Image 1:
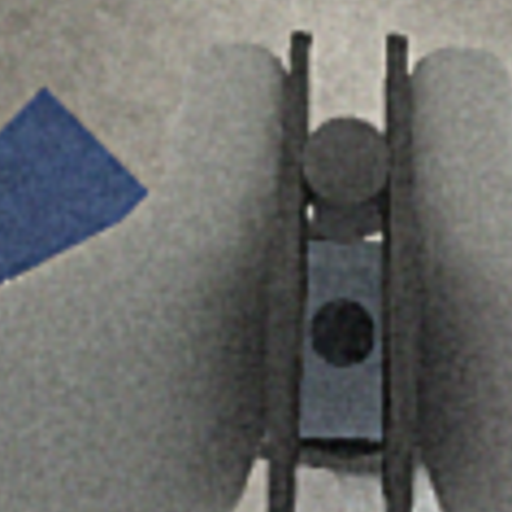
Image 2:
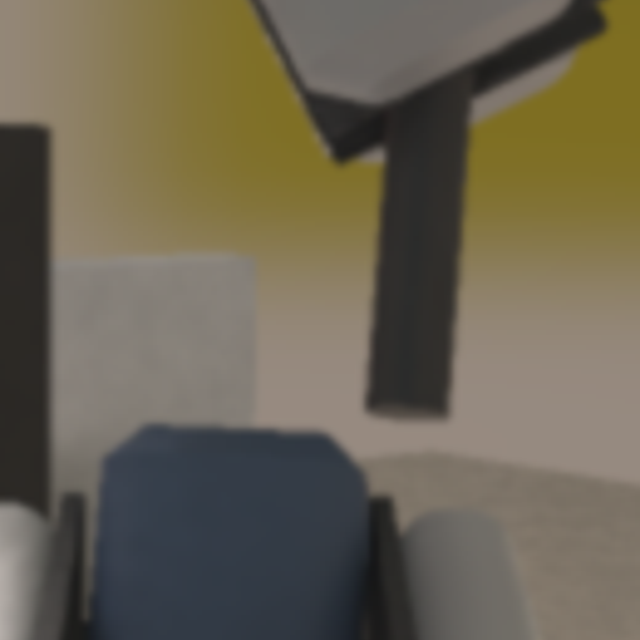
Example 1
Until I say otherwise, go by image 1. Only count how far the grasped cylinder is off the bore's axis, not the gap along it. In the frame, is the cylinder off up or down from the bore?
up
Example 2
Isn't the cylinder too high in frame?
Yes
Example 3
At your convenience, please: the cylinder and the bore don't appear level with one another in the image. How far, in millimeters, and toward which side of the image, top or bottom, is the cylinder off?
Toward the top, 8.2 mm
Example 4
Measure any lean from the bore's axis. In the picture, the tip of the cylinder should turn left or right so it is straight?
right
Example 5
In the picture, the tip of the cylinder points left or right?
left
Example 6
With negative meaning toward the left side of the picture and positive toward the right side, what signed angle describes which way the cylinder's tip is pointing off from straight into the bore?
-7°
